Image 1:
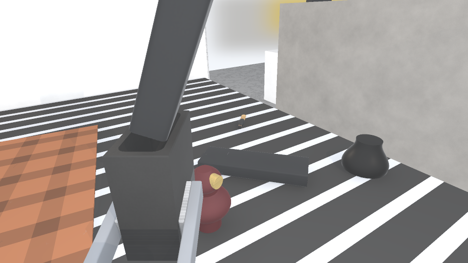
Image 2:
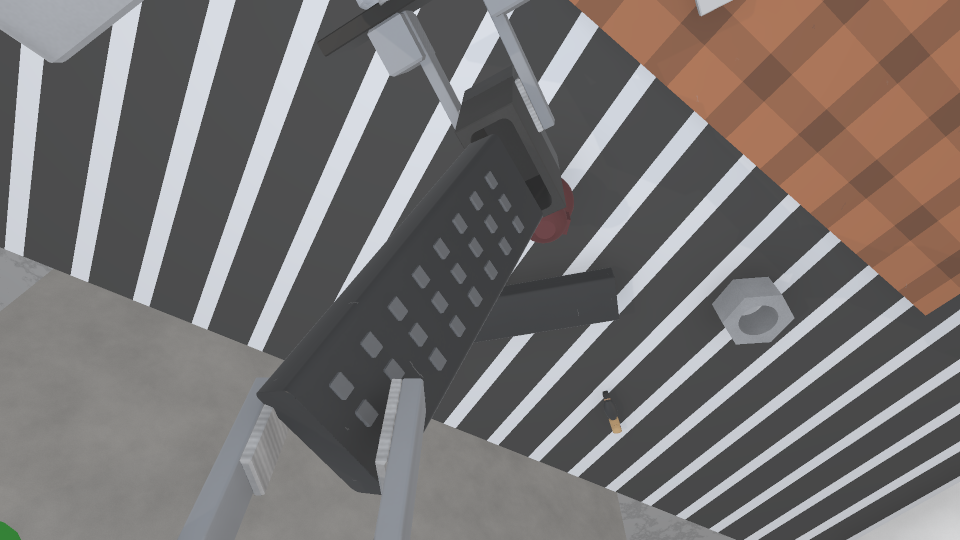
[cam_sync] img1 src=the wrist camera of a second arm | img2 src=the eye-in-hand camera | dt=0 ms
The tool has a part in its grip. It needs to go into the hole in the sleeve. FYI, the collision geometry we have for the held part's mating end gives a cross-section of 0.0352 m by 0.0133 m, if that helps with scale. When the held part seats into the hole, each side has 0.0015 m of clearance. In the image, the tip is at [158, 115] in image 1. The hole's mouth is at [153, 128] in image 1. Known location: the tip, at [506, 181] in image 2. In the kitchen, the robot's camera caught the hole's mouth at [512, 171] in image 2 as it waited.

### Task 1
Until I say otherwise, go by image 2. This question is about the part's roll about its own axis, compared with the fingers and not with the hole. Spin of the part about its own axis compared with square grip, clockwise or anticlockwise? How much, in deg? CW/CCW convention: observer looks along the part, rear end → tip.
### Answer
Anticlockwise, 33.1 degrees
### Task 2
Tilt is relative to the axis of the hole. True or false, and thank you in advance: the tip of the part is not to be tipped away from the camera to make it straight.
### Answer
False
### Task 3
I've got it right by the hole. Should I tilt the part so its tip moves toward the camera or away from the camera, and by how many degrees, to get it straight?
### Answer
Tip away from the camera, 7.7°
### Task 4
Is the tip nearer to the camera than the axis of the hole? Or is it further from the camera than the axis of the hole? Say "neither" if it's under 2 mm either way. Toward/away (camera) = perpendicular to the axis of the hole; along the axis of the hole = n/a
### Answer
neither
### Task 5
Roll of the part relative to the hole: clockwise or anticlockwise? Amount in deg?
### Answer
Anticlockwise, 2.8 degrees
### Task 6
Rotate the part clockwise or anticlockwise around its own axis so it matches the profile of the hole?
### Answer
Clockwise
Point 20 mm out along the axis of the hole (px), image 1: [147, 80]
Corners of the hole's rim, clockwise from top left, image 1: [148, 112], [182, 112], [162, 151], [114, 151]
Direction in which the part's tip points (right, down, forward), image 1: [-0.37, 0.82, 0.44]
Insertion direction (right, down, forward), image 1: [0.00, 0.91, 0.42]
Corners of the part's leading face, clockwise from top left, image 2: [466, 145], [496, 132], [545, 216], [515, 225]
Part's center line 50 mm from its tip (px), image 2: [445, 270]
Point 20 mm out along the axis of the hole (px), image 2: [512, 196]
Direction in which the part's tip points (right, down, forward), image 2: [0.39, -0.63, 0.67]
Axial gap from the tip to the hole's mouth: 5.9 mm
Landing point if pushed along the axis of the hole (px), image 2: [506, 174]
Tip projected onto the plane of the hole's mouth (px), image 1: [159, 128]
